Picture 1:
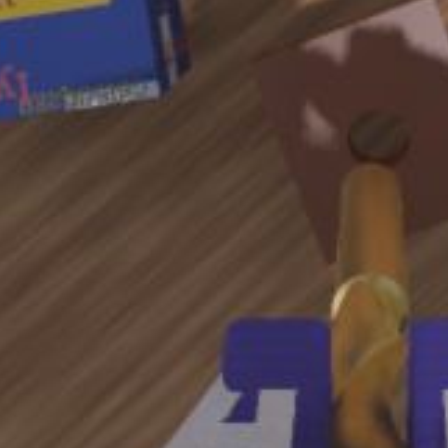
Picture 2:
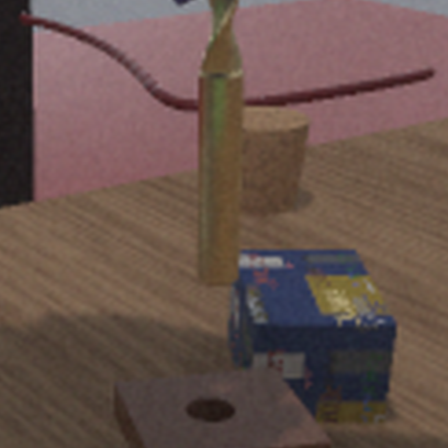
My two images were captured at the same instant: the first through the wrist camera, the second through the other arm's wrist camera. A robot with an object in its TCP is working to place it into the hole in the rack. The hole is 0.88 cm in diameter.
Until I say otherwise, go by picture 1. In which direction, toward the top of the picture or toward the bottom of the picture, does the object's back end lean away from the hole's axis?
Down
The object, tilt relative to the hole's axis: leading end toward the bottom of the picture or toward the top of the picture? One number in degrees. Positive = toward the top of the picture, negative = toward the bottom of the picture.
2
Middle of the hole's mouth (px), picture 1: [378, 139]
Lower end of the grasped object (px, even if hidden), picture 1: [371, 189]
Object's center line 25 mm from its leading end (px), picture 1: [371, 270]
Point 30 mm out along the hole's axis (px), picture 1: [374, 202]
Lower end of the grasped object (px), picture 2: [217, 279]
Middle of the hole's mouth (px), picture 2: [210, 409]
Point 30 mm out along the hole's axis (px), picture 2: [219, 251]
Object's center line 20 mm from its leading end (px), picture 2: [219, 164]
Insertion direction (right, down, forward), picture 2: [0.00, 0.89, 0.45]
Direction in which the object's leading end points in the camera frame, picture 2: [0.04, 0.88, 0.46]
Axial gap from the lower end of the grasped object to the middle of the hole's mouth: 25 mm
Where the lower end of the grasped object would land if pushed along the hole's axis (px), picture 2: [210, 408]
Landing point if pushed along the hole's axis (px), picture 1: [375, 140]
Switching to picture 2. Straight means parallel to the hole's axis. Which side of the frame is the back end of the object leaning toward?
Left
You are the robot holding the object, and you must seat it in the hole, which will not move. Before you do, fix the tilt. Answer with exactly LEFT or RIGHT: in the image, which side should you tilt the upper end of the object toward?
RIGHT
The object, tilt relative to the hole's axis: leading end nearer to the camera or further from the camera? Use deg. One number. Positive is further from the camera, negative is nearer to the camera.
1
